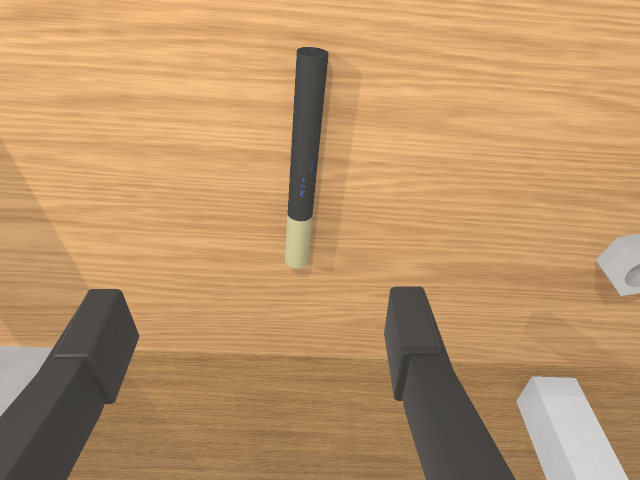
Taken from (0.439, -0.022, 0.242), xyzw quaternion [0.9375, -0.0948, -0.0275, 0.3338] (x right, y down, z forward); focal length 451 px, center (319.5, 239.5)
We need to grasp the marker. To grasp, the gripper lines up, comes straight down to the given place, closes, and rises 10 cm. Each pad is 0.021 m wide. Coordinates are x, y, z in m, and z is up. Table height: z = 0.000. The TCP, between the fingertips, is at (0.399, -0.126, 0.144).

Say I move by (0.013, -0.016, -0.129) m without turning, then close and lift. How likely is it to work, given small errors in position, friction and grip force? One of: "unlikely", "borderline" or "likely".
unlikely

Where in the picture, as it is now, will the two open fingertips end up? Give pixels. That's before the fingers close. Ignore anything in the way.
(237, 155) and (383, 155)

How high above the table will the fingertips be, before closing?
0.016 m

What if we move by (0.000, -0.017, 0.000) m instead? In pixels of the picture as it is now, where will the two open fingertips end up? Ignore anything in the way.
(154, 346) and (391, 344)

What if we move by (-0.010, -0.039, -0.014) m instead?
(163, 353) and (367, 352)

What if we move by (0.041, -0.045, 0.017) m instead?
(286, 419) and (524, 417)

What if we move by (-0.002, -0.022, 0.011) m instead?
(145, 383) and (390, 381)

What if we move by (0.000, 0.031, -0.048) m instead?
(135, 157) and (361, 155)

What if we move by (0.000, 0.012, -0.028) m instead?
(140, 231) and (373, 229)

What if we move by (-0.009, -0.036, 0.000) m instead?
(154, 380) and (373, 378)
